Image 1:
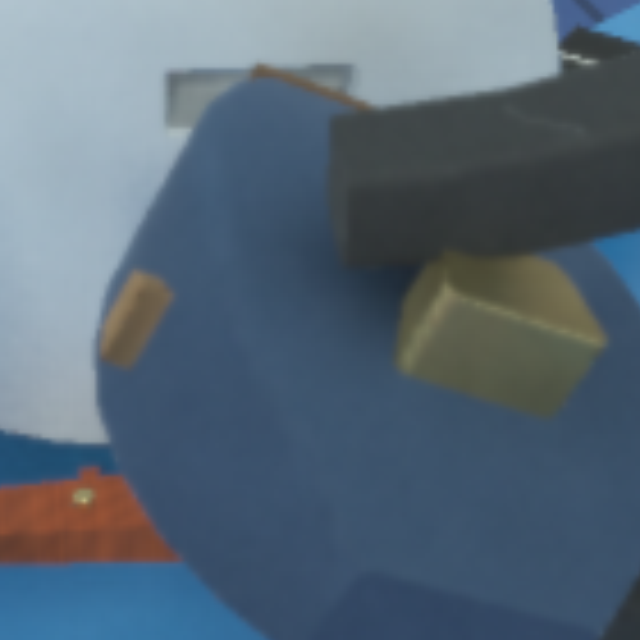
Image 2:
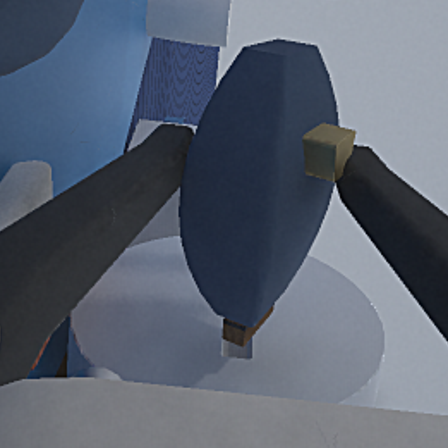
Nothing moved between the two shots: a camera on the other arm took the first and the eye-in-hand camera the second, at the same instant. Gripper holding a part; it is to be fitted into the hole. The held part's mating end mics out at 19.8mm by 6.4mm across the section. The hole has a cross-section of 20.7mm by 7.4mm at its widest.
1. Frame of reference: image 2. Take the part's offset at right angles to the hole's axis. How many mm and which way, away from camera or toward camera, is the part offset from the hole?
6 mm toward the camera.
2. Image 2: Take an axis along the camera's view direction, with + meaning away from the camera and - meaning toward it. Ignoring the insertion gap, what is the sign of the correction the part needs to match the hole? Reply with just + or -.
+
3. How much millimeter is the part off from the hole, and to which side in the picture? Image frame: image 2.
3 mm to the right
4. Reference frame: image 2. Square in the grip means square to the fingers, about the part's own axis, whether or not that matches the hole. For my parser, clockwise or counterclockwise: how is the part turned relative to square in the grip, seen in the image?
clockwise
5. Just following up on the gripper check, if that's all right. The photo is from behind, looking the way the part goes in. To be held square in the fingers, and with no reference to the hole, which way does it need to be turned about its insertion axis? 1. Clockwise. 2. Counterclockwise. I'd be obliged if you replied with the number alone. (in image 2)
2
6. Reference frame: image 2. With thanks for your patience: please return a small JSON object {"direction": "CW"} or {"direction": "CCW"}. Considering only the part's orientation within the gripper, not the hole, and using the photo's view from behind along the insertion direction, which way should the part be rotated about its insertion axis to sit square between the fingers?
{"direction": "CCW"}
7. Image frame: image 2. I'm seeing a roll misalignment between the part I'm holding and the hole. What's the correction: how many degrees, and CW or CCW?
25° CCW
